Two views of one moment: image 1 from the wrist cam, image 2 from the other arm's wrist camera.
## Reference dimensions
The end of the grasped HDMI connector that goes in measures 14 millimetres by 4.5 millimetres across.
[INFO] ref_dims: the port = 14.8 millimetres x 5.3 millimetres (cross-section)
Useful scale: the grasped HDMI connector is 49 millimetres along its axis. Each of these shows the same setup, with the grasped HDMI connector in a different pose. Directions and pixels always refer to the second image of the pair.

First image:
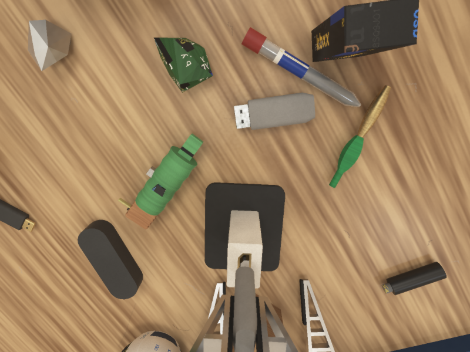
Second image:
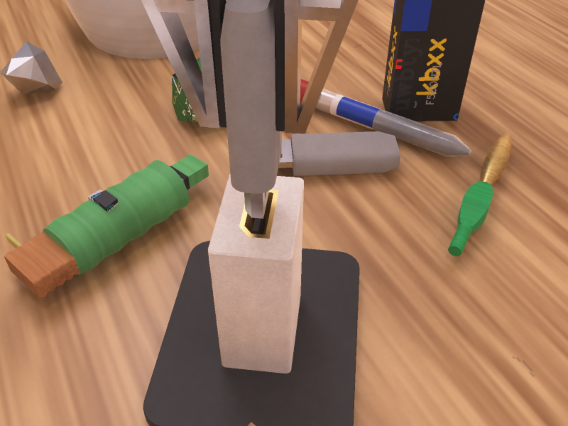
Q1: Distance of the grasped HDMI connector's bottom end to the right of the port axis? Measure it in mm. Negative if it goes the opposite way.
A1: 0.0

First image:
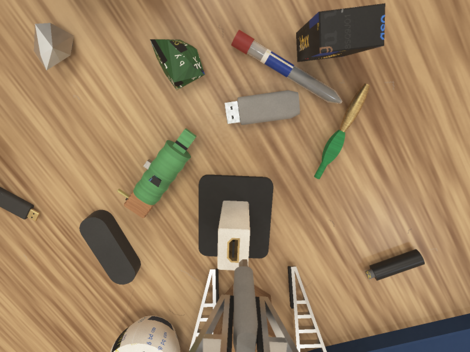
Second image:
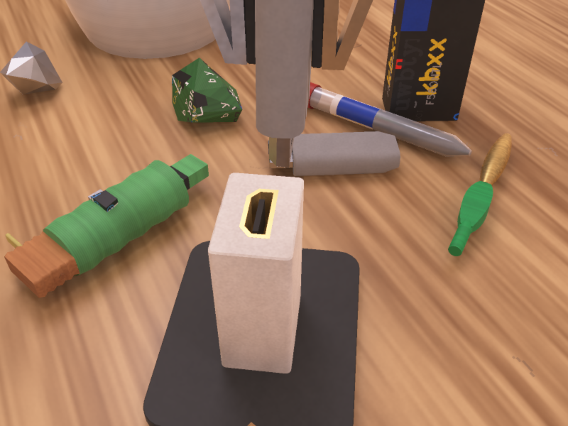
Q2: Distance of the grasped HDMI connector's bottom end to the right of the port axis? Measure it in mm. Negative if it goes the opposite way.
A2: 5.7
